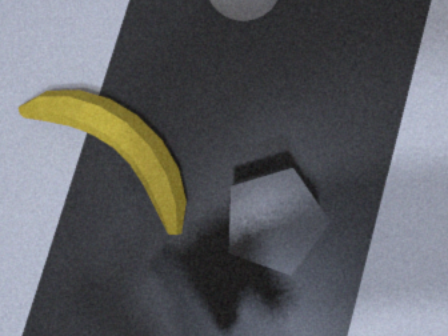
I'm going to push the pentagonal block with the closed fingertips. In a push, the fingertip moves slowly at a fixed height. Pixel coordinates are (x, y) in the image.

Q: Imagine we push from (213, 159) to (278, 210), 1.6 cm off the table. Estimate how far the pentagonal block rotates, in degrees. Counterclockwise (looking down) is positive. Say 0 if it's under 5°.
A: 0
